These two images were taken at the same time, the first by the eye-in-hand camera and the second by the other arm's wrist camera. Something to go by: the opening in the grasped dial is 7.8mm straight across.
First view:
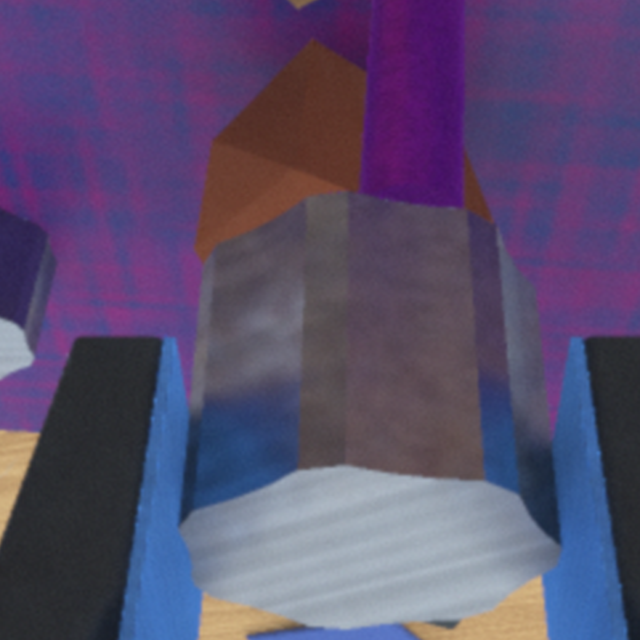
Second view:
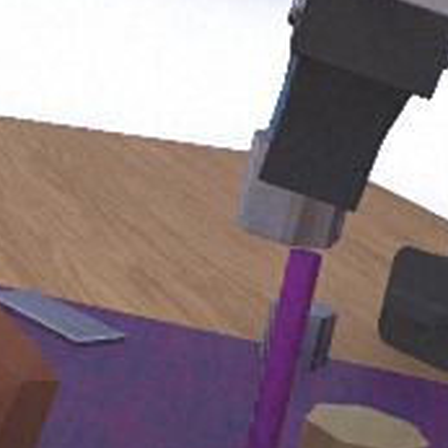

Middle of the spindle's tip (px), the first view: [410, 217]
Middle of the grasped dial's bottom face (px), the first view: [367, 296]
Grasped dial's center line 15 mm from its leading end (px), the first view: [367, 483]
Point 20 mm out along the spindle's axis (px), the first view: [400, 474]
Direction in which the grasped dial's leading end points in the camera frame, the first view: [-0.01, -0.79, 0.61]
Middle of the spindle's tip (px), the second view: [306, 252]
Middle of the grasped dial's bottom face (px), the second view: [286, 231]
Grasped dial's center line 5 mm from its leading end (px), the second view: [291, 209]
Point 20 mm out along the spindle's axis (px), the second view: [326, 164]
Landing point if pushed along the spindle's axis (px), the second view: [282, 245]
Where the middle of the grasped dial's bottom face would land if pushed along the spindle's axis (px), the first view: [369, 259]

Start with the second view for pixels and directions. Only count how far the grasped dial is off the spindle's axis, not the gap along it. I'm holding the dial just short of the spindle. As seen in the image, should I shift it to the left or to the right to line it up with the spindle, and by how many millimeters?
To the right, 5.3 mm

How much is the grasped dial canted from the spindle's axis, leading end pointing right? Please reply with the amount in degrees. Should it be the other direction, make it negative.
-1

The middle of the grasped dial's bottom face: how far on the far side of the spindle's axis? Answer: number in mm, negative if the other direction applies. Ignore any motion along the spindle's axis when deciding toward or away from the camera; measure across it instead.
+2.6

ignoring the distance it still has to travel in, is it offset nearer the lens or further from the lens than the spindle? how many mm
further from the lens, 2.6 mm
